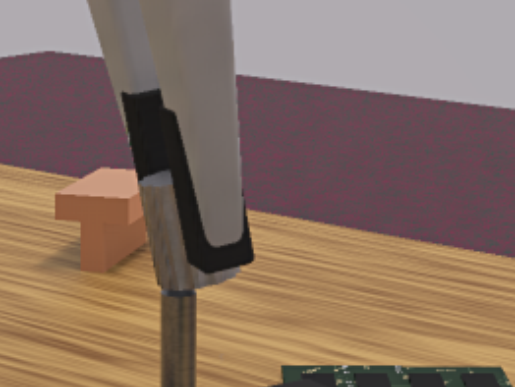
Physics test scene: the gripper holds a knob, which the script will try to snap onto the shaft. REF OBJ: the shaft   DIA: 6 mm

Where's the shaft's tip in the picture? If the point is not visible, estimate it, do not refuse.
x=178, y=287

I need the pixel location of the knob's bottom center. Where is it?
x=199, y=277

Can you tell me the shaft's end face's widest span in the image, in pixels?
25

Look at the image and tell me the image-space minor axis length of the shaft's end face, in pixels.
7

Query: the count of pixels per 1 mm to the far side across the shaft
1.5

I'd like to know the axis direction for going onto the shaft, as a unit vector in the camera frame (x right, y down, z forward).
[0.00, 0.97, 0.24]

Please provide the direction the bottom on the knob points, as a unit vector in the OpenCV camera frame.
[0.18, 0.95, 0.24]

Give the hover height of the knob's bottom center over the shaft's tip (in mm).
1

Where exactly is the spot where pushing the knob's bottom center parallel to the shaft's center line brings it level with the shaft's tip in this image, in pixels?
x=199, y=286

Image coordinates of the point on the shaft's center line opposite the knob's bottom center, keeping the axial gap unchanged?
x=178, y=279

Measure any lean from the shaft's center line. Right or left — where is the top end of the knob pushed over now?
It is pushed over to the left.

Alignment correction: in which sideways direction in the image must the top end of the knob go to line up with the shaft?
Right

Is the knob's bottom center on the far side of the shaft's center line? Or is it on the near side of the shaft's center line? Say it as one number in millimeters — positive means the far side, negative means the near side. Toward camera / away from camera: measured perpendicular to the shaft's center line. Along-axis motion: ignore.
1
